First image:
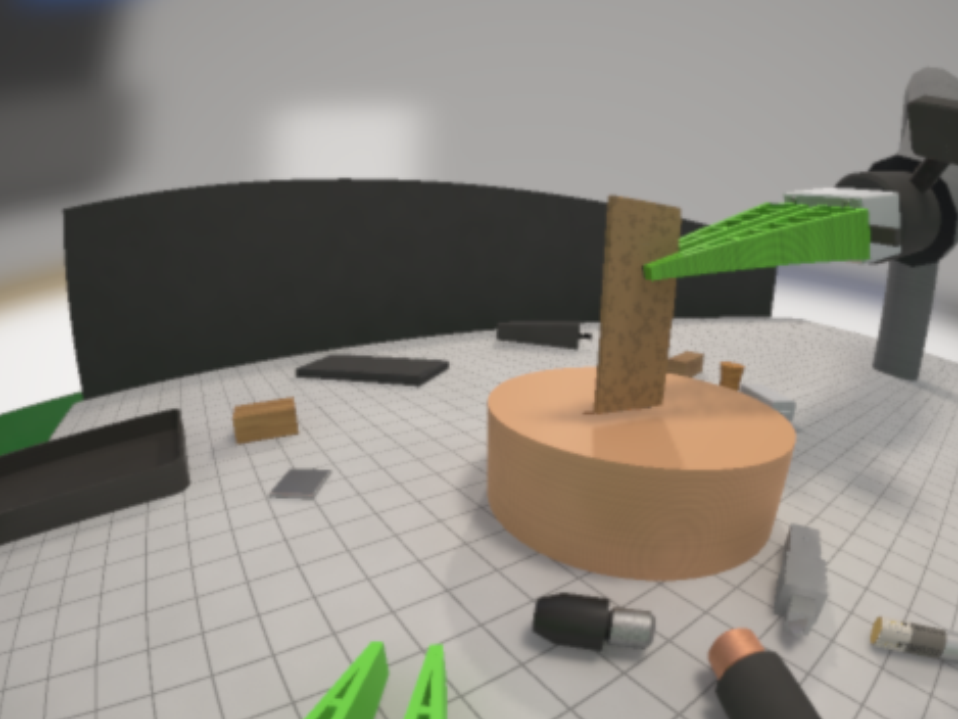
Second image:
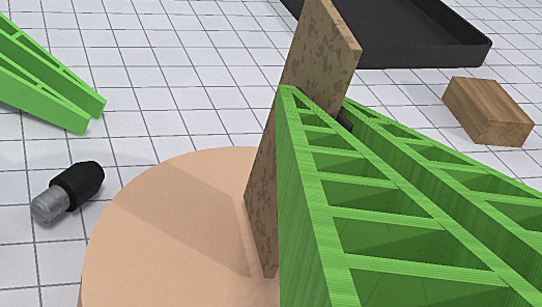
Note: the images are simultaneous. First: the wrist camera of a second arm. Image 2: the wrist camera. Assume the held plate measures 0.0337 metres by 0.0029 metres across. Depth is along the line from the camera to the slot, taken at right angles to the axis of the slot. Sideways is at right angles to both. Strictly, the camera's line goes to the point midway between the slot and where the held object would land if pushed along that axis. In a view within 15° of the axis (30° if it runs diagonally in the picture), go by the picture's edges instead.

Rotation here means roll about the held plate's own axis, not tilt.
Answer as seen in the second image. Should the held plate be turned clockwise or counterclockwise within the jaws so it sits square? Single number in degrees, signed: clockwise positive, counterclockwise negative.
+4

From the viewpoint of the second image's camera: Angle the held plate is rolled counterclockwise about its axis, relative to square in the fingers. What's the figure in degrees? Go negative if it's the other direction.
+4

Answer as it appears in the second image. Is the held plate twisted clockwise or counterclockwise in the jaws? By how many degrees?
Counterclockwise, 4°
